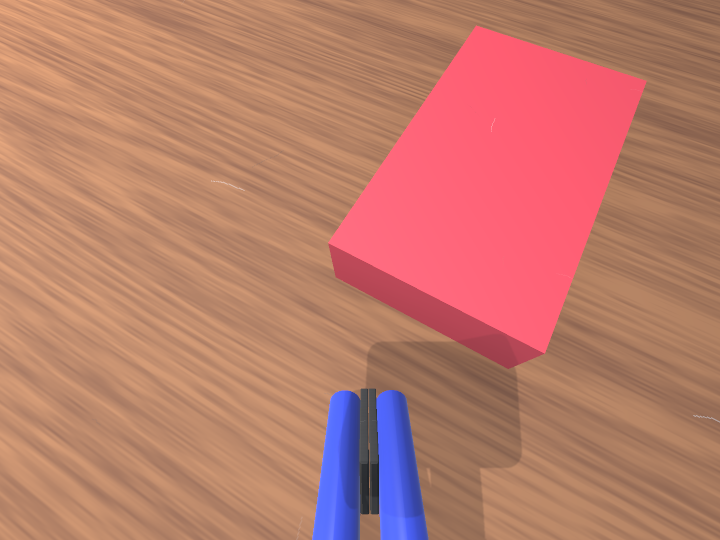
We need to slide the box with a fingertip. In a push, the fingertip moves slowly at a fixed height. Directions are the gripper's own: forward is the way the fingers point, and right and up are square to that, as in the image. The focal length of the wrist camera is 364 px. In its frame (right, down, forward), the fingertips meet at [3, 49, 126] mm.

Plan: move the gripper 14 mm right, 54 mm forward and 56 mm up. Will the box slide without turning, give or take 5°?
No

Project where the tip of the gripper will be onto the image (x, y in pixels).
[398, 217]

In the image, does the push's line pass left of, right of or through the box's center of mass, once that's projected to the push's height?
Left of it

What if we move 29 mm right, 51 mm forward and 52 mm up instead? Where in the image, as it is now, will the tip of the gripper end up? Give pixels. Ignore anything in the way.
[434, 226]

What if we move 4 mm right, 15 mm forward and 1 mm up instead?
[379, 382]

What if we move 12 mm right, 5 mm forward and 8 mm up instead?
[403, 381]

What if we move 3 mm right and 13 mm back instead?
[379, 441]
